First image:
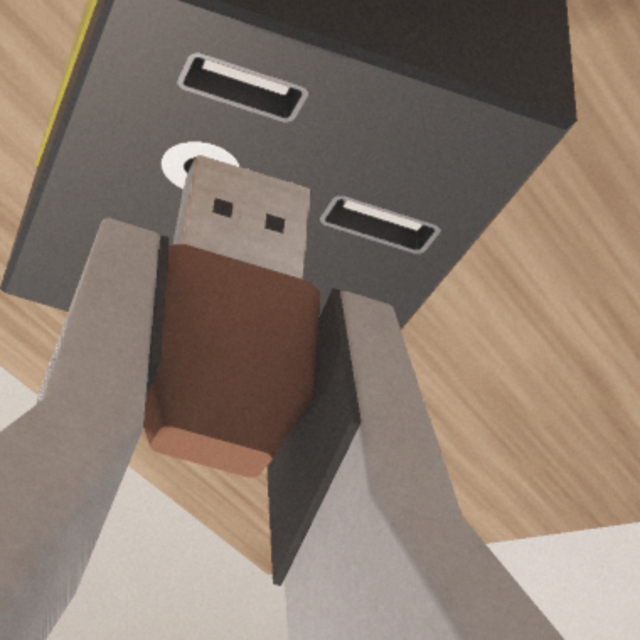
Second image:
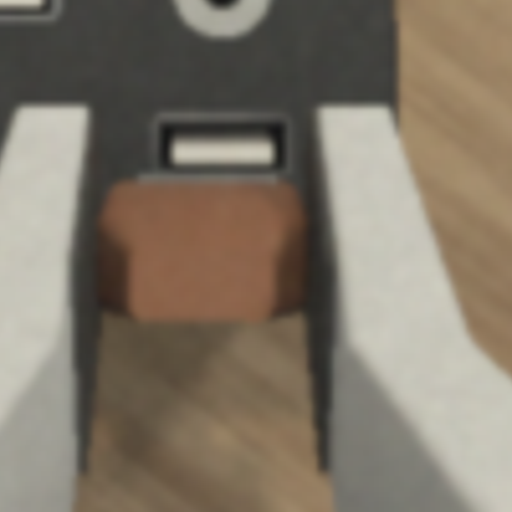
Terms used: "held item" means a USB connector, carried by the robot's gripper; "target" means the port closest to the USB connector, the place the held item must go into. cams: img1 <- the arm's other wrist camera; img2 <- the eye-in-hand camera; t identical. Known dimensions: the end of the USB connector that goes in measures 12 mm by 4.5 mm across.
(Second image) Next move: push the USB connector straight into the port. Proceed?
No. Move the USB connector 1.7 mm right and 2.4 mm up in the image. Then guide it straight in.
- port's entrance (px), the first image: (242, 87)
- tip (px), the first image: (247, 182)
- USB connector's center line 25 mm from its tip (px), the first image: (216, 409)
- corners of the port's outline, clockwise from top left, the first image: (195, 55), (304, 91), (288, 119), (181, 84)
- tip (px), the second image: (205, 199)
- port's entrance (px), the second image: (222, 145)
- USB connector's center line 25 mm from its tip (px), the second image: (202, 270)
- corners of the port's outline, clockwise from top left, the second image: (157, 119), (286, 119), (286, 171), (157, 171)
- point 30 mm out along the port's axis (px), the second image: (227, 208)
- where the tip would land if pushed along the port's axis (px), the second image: (205, 169)
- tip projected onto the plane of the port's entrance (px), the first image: (263, 79)

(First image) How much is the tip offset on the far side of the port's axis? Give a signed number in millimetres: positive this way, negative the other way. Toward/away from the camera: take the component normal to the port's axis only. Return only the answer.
-2.0

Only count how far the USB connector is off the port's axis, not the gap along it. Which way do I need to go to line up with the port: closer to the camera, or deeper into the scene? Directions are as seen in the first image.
Deeper into the scene.

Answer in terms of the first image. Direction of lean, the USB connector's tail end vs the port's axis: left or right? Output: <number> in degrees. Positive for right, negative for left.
0.7

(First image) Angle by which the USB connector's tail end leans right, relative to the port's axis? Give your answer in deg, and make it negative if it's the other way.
0.7
